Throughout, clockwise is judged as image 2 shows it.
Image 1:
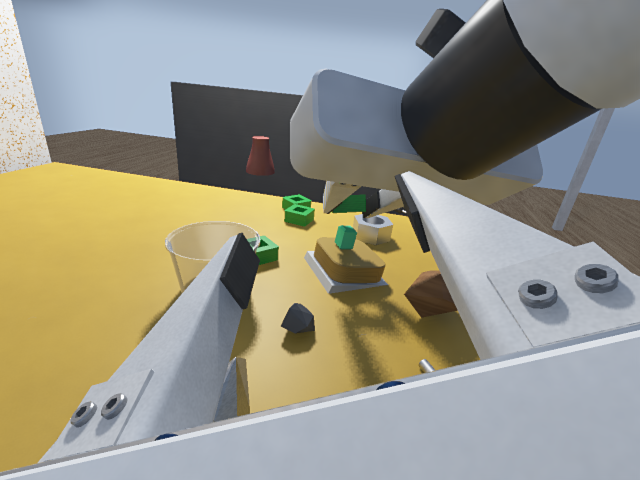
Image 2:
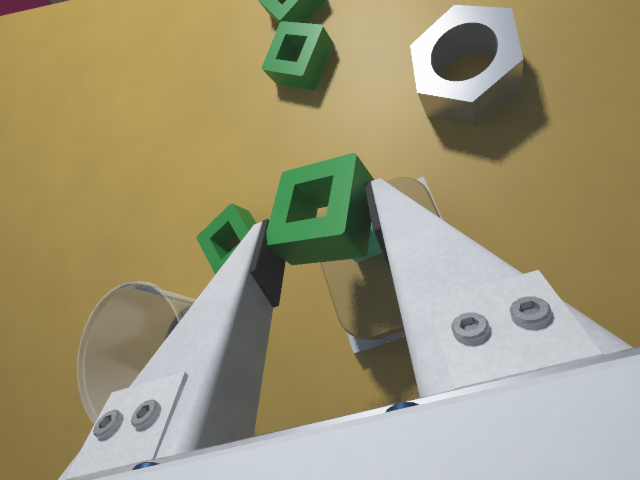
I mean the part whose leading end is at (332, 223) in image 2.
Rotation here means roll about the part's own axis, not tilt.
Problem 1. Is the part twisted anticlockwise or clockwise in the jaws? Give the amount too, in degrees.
Clockwise, 19.3°
